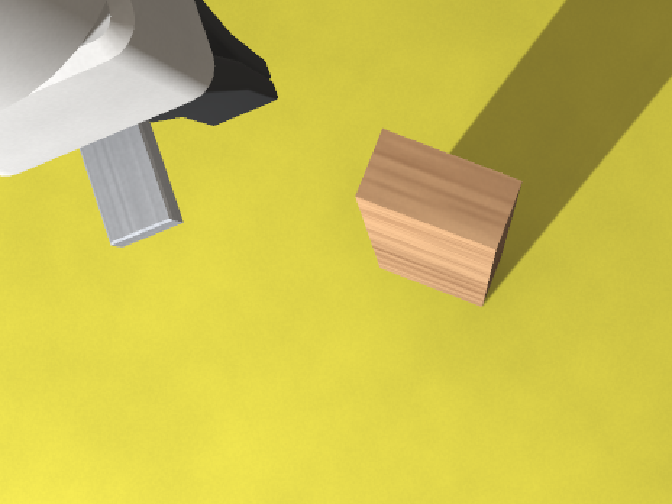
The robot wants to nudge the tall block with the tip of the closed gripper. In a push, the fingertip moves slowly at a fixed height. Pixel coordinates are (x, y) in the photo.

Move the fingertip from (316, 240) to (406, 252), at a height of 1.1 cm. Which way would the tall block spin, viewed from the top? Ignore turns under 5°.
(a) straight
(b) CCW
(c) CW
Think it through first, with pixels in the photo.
In the photo, it goes mostly right.
The center of mass is at (439, 231). Projected to the push's height, it's at (440, 257).
The push's line passes through the center of mass.
Pushing right, through the center of mass, slides it with almost no turn.
Answer: a
